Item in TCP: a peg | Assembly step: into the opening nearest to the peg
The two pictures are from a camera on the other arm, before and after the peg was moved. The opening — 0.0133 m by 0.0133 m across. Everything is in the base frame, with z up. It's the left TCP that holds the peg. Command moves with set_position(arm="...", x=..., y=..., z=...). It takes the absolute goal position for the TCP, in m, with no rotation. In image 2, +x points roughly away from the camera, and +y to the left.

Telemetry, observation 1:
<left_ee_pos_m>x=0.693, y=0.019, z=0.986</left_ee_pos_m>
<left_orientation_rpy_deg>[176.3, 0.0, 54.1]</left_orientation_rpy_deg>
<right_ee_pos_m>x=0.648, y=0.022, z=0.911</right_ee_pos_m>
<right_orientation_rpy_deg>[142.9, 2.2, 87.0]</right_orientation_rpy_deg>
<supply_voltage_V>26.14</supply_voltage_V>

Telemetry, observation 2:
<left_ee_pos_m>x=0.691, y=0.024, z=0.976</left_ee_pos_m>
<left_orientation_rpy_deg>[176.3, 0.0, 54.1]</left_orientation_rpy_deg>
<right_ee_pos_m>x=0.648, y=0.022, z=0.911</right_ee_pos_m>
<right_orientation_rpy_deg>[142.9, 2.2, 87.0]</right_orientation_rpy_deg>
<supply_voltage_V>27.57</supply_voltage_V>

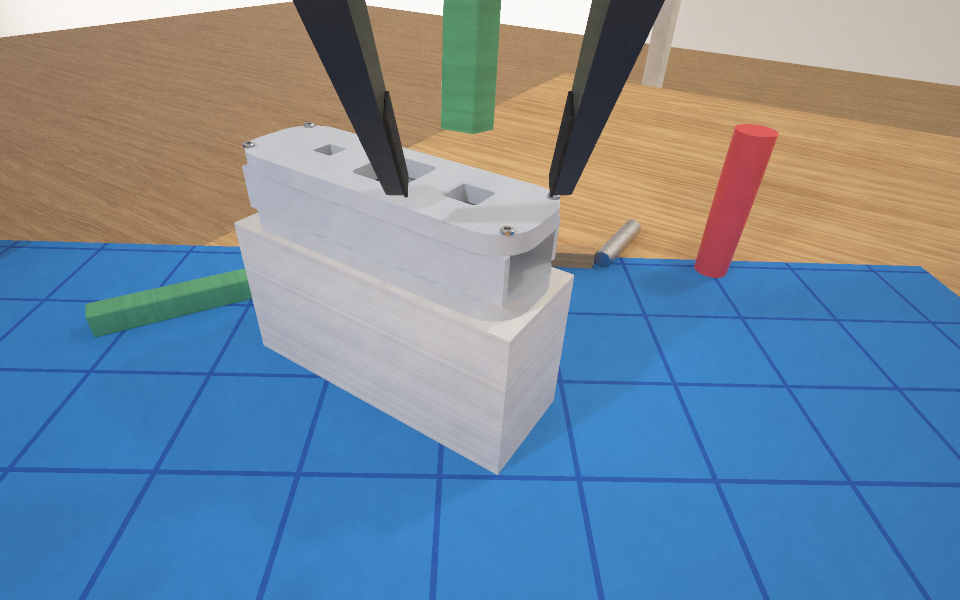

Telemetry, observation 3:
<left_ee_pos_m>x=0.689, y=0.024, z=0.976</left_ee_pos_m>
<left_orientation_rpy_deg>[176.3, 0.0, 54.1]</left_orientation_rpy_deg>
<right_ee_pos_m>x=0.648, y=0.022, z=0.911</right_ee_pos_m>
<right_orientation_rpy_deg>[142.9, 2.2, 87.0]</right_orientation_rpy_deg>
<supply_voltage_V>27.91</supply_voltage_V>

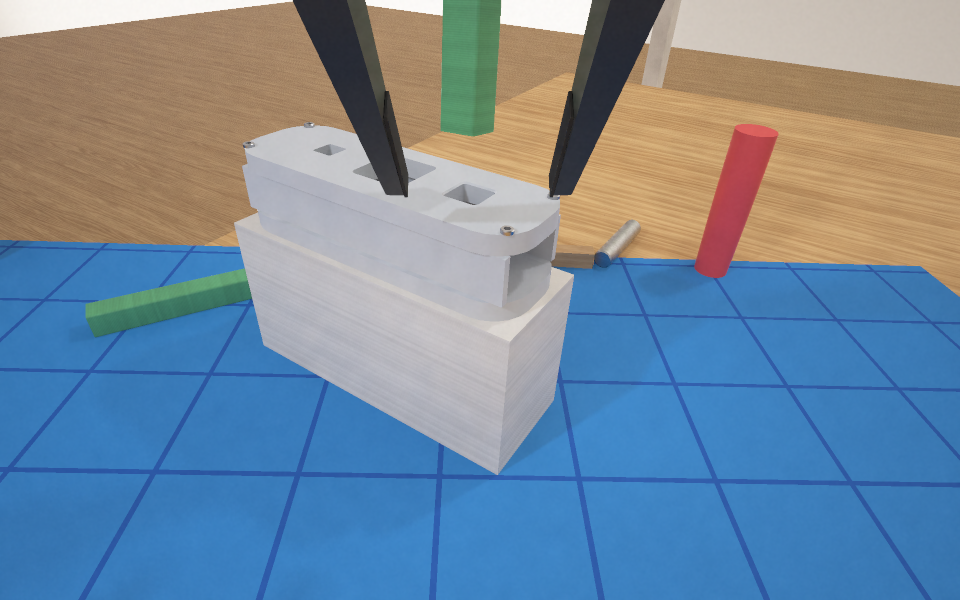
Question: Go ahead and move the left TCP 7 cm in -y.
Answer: set_position(arm="left", x=0.689, y=-0.046, z=0.976)

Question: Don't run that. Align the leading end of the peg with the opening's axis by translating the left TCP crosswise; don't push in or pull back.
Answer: set_position(arm="left", x=0.687, y=0.023, z=0.976)
